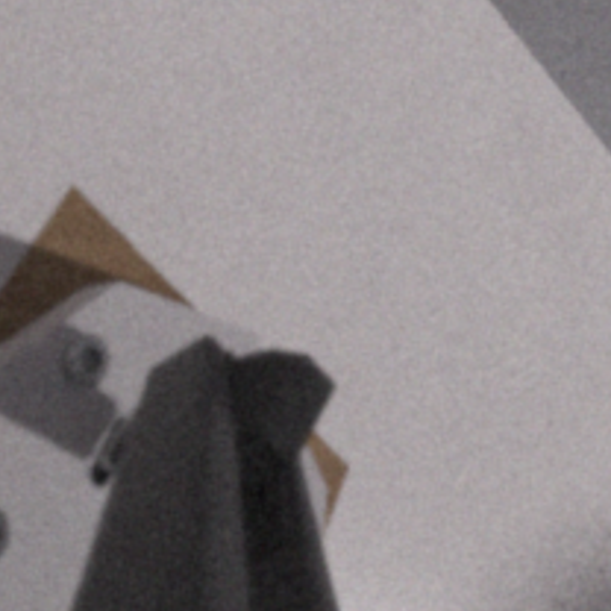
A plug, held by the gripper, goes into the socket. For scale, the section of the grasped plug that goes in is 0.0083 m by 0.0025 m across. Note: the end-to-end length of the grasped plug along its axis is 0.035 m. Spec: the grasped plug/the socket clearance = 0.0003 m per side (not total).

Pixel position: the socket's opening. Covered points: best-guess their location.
(112, 451)

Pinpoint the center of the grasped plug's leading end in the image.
(121, 438)

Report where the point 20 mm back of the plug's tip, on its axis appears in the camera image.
(214, 422)

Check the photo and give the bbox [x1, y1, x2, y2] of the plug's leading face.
[98, 407, 143, 469]

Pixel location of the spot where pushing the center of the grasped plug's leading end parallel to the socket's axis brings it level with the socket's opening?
(115, 438)

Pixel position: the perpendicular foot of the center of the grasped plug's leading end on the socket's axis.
(118, 451)

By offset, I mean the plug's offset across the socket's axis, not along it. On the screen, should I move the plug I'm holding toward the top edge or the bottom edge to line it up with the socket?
bottom

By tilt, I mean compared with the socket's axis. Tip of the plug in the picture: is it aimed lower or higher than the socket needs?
lower

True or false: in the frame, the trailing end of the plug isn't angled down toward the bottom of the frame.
True

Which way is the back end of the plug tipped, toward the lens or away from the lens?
Toward the lens

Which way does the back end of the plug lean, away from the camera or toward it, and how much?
Toward the camera, 6 degrees.

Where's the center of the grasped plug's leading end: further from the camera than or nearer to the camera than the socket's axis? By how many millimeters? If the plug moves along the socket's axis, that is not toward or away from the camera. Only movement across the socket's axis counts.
further, 0.4 mm

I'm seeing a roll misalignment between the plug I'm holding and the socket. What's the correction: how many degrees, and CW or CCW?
6° CCW

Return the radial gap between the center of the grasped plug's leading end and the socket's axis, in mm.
1.5 mm
